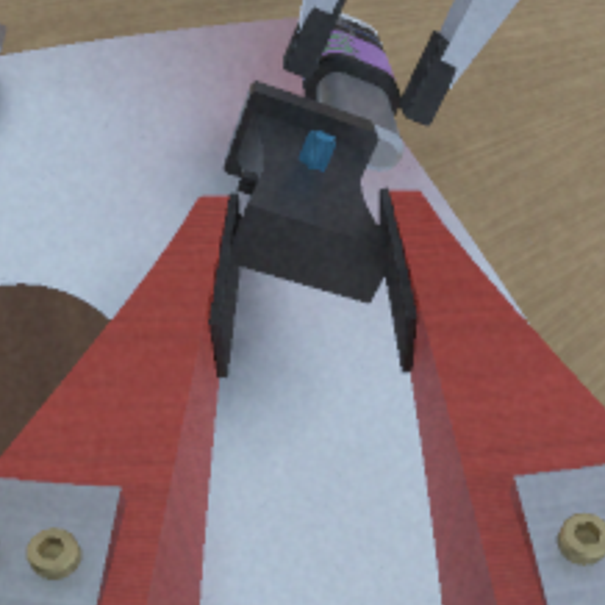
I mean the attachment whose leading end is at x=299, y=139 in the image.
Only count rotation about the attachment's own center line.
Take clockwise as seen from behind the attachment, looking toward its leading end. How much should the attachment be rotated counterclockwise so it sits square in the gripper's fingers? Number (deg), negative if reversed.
23

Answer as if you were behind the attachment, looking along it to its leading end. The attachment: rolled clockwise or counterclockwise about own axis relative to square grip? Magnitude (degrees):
Clockwise, 23 degrees

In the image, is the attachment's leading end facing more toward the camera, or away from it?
Away

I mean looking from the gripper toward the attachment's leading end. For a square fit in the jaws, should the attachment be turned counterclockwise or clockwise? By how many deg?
Counterclockwise, 23 degrees
